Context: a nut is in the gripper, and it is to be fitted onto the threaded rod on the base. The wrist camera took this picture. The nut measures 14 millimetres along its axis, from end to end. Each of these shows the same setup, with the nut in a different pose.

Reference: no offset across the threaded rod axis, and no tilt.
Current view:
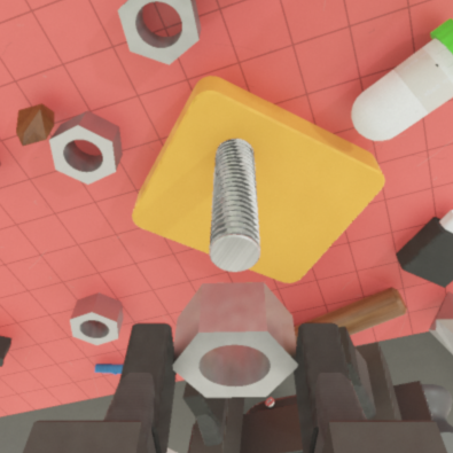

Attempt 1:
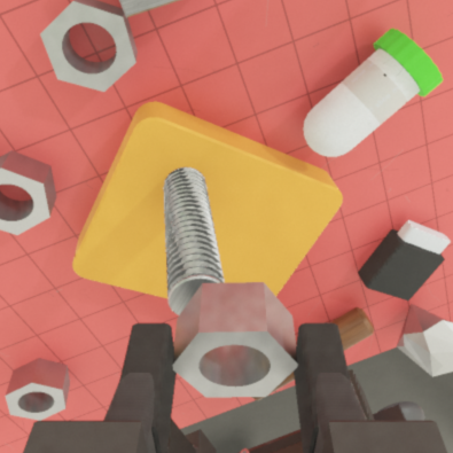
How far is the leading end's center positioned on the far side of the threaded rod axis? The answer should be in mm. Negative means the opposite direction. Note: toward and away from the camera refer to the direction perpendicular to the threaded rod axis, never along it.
3.0
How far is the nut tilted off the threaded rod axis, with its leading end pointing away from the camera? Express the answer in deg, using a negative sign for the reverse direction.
-3.0
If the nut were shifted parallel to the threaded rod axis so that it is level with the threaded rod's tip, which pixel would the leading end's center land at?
(231, 300)

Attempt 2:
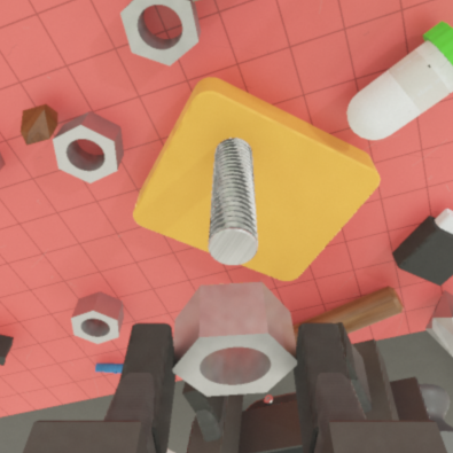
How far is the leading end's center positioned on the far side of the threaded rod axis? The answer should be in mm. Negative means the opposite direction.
-1.6
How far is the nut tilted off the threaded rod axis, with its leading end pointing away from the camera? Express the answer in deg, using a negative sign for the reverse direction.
-3.8
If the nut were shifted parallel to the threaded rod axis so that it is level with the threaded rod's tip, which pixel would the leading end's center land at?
(233, 244)

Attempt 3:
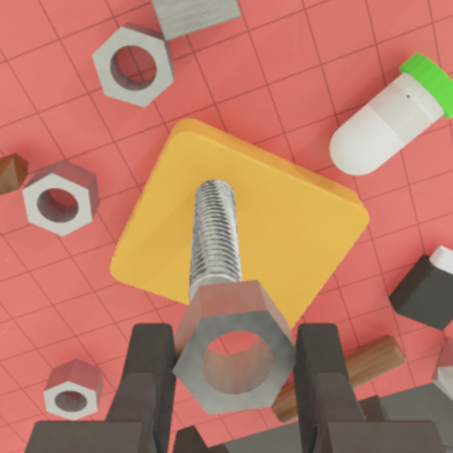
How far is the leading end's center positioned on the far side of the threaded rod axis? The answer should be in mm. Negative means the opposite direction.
0.2
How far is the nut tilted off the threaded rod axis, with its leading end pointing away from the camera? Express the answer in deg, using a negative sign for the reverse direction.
11.3
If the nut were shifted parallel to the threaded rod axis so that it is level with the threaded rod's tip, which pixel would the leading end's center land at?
(229, 296)
